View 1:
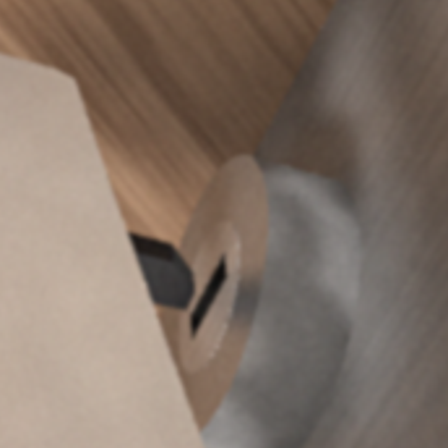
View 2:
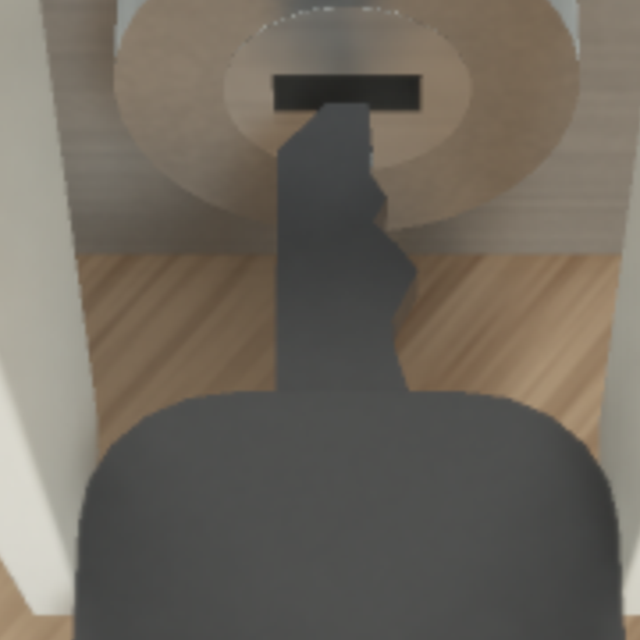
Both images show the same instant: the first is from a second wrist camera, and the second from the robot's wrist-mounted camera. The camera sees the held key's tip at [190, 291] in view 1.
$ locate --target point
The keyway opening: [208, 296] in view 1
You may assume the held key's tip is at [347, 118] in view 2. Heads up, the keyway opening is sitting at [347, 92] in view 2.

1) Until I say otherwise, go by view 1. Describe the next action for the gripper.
It's lined up and straight, so guide it straight in.
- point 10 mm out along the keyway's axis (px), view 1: [99, 267]
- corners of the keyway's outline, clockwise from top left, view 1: [225, 251], [228, 276], [192, 341], [190, 315]
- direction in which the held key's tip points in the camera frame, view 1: [0.95, 0.27, 0.15]
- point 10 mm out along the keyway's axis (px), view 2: [347, 247]
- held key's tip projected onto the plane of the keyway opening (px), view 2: [347, 92]
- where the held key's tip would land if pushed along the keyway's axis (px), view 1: [208, 296]
